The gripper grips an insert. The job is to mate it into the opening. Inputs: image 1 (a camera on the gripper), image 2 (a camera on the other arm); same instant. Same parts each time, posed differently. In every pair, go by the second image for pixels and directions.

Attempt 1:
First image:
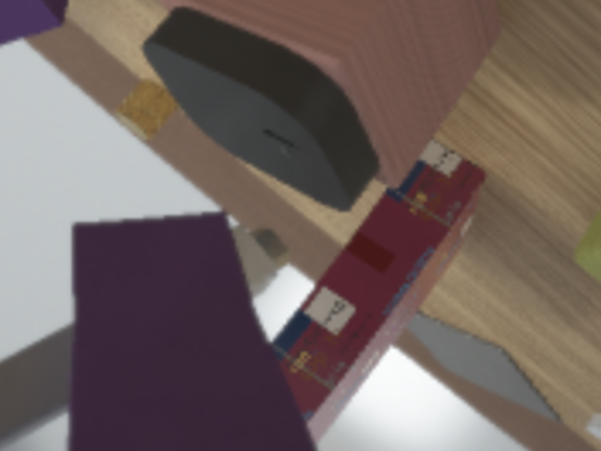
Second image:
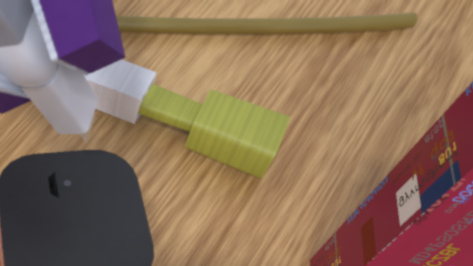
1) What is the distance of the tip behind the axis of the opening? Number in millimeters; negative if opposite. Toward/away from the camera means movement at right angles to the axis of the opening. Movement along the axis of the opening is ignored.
8.5
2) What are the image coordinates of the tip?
(88, 129)

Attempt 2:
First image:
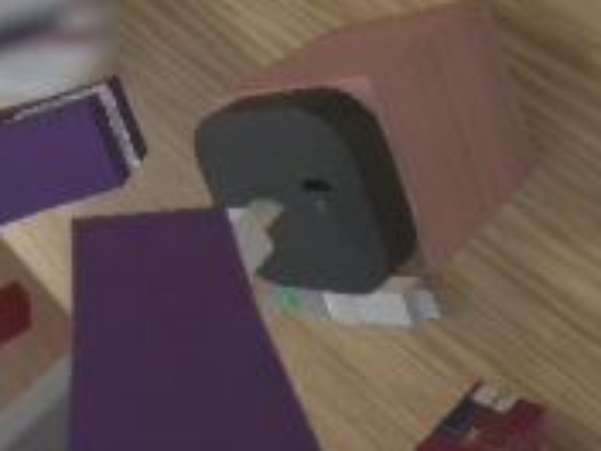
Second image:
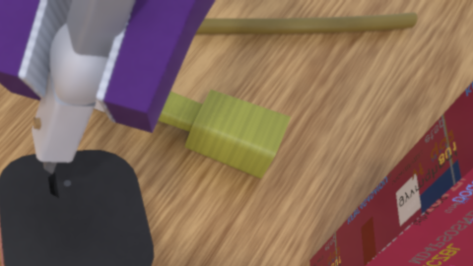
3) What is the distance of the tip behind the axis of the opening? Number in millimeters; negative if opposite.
-1.1
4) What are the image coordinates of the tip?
(46, 161)
